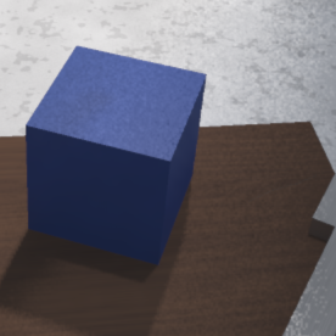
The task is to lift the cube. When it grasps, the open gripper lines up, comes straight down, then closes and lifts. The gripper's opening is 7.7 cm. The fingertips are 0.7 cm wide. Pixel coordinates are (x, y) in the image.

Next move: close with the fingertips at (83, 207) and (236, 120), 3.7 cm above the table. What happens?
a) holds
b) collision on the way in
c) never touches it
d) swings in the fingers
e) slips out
e
